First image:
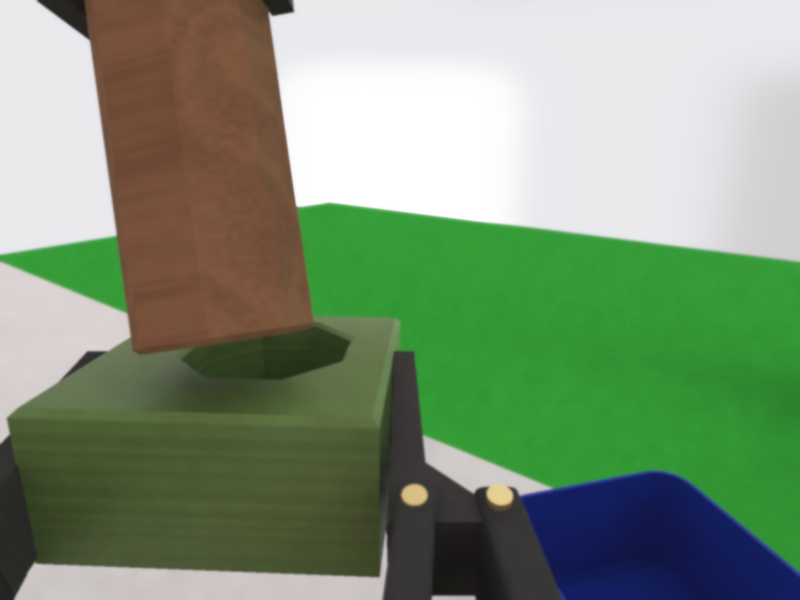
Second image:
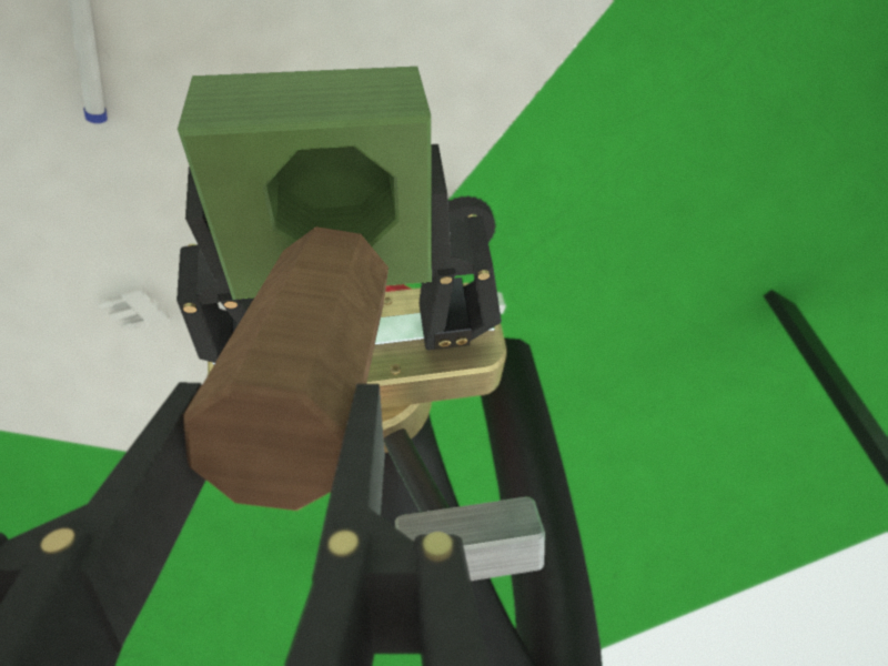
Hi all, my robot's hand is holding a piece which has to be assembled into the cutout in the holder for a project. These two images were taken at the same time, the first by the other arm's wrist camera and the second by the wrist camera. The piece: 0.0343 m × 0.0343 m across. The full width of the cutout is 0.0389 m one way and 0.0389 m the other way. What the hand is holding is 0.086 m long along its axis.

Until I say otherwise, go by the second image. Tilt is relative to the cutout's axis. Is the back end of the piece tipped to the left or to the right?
left
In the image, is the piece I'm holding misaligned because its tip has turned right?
Yes
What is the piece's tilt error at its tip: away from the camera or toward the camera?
The tip is off by 15.3° away from the camera.
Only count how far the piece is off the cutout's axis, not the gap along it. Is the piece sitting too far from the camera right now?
Yes
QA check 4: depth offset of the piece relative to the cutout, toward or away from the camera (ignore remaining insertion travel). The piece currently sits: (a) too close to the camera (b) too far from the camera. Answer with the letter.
b
